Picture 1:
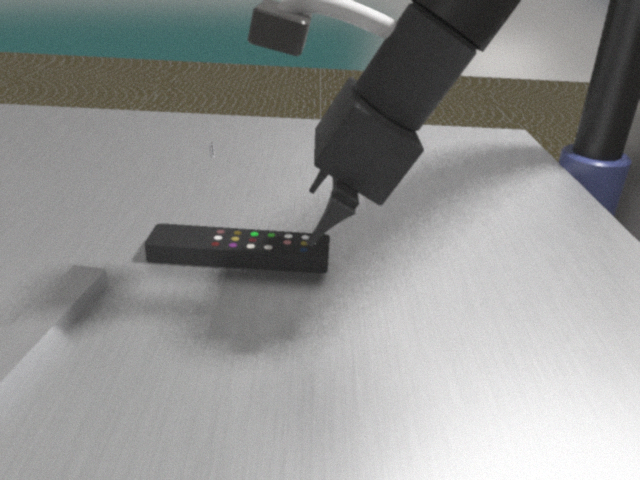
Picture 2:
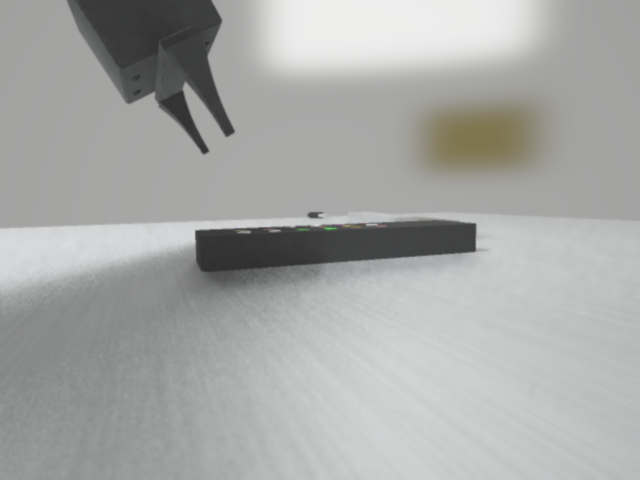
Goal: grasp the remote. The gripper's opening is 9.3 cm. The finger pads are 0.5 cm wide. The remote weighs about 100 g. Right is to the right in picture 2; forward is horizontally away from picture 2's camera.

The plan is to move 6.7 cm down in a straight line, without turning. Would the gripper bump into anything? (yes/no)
yes
